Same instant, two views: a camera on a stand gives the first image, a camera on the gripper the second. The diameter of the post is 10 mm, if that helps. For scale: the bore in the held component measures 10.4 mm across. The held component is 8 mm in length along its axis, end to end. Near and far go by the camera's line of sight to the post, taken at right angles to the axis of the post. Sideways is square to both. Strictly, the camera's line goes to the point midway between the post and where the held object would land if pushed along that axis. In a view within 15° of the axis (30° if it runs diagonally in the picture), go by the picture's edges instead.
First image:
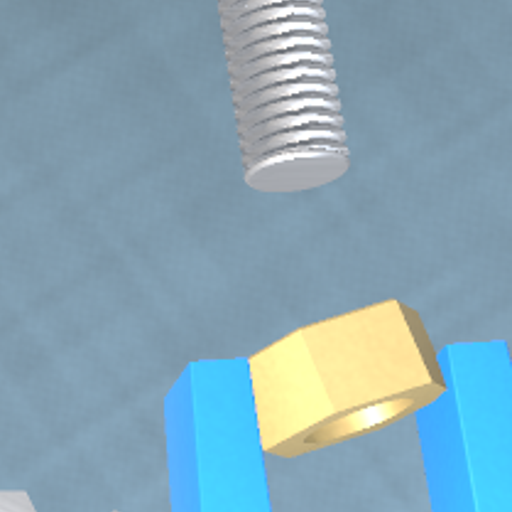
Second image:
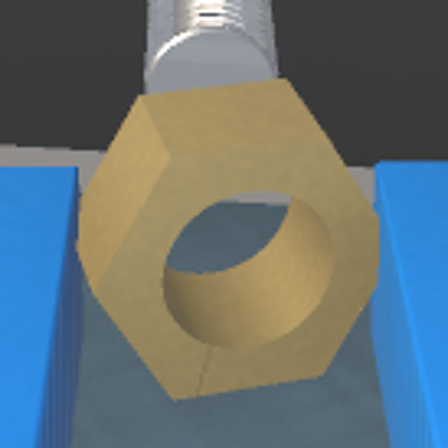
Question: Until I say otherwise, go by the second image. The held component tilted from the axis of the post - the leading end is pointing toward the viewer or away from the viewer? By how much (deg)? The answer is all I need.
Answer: 2° toward
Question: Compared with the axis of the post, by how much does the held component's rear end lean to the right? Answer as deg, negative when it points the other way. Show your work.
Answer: Leading end at (212, 200)
10 mm back along its center line: (256, 284)
If it were straight, that would be at (213, 283)
The difference has a component of 42.8 px to the right
At about 17.47 px/mm, that's 42.8 / 17.47 = 2.4 mm
Its rear end leans asin(2.4 / 10) = 14° that way, so its leading end points to the left
So: 14
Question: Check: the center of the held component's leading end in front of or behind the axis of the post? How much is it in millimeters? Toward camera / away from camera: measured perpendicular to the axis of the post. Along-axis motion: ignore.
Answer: 0.1 mm behind
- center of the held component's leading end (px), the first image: (322, 338)
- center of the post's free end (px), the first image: (297, 174)
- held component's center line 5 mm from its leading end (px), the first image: (343, 386)
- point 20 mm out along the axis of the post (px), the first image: (329, 372)
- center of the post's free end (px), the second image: (212, 90)
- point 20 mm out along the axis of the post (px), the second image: (214, 226)
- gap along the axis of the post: 16.6 mm
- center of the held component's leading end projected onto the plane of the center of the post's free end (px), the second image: (210, 91)
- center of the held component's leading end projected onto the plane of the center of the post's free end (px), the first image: (296, 174)
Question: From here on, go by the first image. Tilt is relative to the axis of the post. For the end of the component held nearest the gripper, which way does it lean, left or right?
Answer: right
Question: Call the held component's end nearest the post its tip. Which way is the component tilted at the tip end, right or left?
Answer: Left
